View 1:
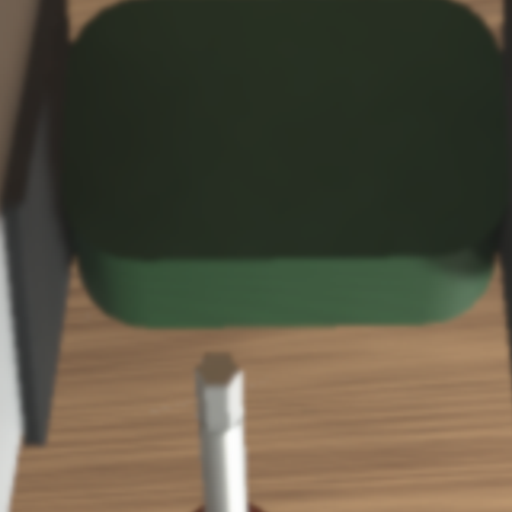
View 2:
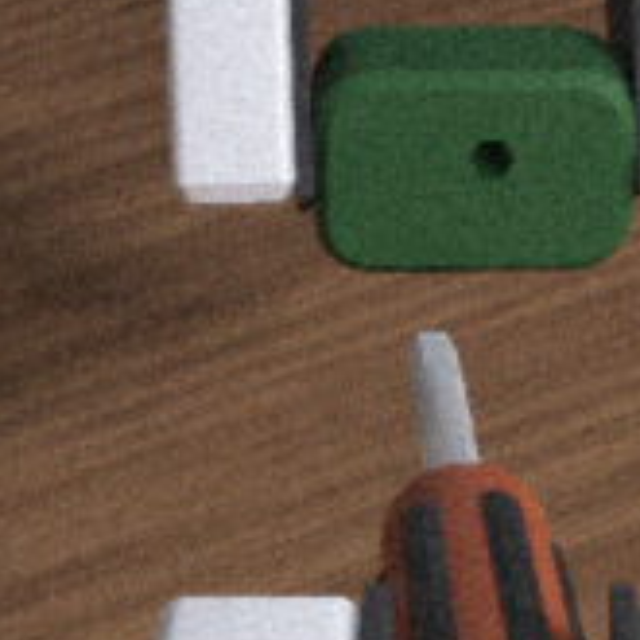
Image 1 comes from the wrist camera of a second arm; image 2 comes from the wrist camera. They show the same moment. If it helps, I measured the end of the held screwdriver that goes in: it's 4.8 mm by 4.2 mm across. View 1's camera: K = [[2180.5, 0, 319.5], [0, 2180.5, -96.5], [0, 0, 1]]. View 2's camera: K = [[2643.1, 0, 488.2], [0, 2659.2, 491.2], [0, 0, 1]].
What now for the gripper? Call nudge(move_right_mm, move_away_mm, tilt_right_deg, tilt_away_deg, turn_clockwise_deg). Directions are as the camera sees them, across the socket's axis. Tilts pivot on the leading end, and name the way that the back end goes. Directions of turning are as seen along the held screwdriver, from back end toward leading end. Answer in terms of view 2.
nudge(9.3, -1.1, -1, 7, 2)
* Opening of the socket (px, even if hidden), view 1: (306, 227)
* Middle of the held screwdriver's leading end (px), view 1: (217, 369)
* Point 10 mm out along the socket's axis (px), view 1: (306, 272)
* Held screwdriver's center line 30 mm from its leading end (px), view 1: (224, 492)
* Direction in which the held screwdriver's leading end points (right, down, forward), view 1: [0.01, -0.63, -0.77]
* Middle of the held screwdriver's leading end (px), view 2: (431, 351)
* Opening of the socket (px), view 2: (491, 160)
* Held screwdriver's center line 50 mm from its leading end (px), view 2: (466, 557)
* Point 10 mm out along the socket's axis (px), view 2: (498, 195)
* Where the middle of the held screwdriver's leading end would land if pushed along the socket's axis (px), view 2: (409, 183)
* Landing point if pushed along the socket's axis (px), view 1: (202, 200)
